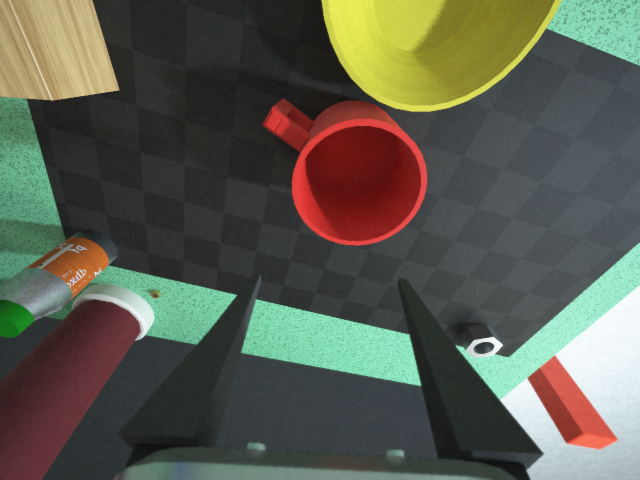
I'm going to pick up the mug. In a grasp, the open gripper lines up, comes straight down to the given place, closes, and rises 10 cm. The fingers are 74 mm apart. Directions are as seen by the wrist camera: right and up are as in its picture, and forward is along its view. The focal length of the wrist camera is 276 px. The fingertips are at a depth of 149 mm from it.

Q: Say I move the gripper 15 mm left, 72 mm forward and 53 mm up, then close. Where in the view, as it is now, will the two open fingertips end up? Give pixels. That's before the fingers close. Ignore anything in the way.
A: (261, 199) and (354, 201)

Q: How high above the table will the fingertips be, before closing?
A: 41 mm

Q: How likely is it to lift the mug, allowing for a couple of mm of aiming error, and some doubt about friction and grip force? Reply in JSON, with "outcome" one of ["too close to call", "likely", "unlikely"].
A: {"outcome": "likely"}

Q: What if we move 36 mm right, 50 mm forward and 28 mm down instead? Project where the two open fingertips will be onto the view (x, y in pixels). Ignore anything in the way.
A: (325, 306) and (428, 309)

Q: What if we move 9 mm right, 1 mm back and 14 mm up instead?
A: (276, 251) and (414, 254)

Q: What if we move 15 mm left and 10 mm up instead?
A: (233, 258) and (370, 261)

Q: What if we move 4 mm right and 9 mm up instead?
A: (267, 260) and (404, 263)

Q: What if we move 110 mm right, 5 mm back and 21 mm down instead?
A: (468, 317) and (613, 322)

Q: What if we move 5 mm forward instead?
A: (262, 276) and (395, 279)

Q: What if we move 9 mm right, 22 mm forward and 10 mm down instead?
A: (282, 288) and (402, 291)

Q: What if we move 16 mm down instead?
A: (260, 307) and (398, 311)
